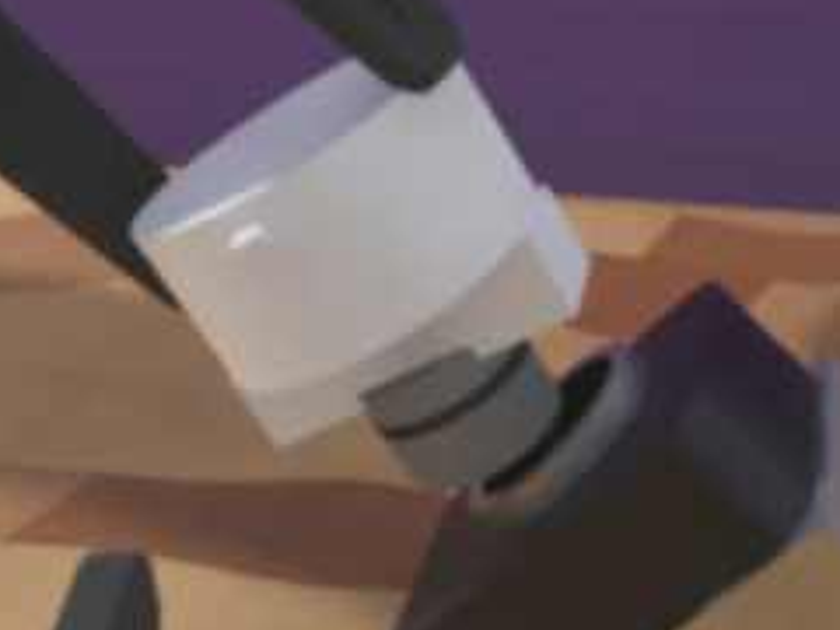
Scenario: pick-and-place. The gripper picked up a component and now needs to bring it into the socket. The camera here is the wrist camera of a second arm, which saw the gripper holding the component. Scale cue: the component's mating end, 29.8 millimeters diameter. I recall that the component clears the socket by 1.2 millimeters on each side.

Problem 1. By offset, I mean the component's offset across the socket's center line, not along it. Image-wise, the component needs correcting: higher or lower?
Higher

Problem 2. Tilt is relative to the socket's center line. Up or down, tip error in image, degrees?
Down 13°

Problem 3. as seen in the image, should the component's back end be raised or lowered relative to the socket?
it should be lowered.

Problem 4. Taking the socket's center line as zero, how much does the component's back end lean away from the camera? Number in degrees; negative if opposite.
-11

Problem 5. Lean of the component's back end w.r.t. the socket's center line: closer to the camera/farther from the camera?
Closer
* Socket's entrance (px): [546, 424]
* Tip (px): [488, 437]
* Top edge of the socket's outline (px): [608, 355]
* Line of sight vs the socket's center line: 76°
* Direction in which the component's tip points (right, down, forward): [0.50, 0.79, 0.36]
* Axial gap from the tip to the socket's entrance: 6.0 mm
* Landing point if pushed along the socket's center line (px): [513, 460]
